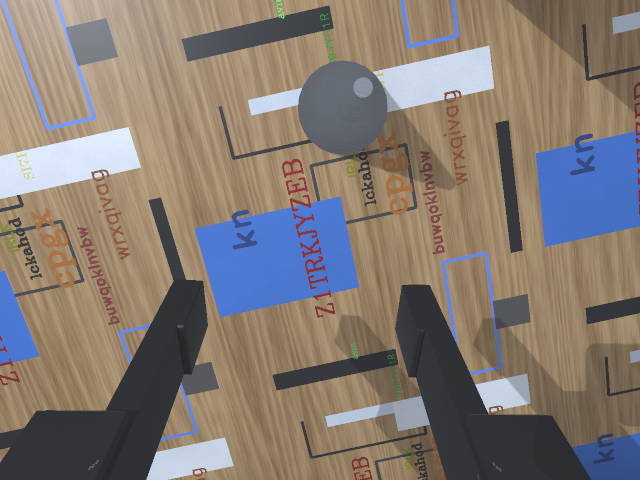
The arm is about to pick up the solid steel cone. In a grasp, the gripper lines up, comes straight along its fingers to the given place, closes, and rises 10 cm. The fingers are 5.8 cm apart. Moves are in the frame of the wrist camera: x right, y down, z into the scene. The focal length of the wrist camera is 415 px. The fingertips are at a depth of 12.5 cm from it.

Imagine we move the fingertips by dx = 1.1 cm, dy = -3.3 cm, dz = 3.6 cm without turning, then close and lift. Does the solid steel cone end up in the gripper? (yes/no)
no
